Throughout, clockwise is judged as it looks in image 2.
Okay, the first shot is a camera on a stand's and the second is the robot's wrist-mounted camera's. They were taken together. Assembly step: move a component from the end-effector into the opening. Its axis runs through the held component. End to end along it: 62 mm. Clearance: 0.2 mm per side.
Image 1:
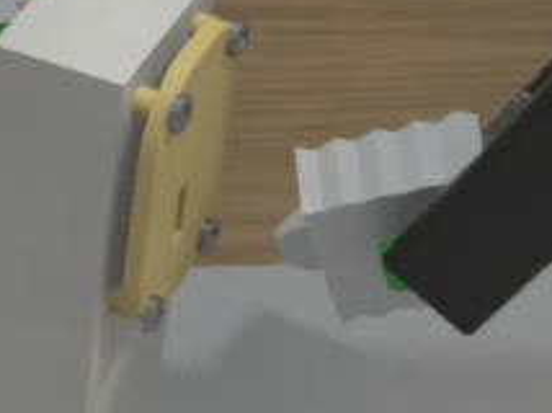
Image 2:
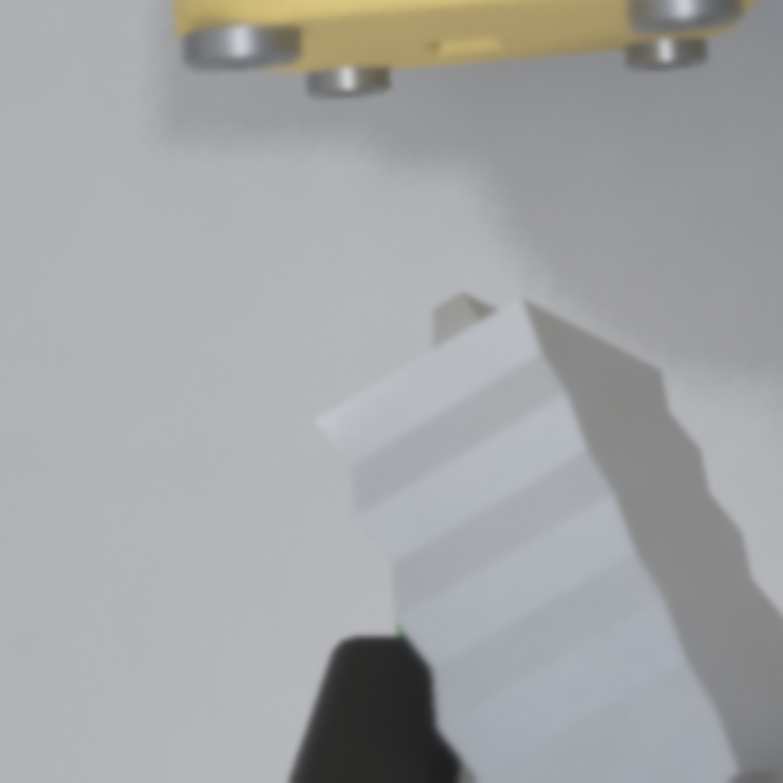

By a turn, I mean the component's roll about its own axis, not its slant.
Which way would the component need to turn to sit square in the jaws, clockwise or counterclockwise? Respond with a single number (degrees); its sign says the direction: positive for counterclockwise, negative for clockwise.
-20

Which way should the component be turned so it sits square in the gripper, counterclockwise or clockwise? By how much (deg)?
20° clockwise
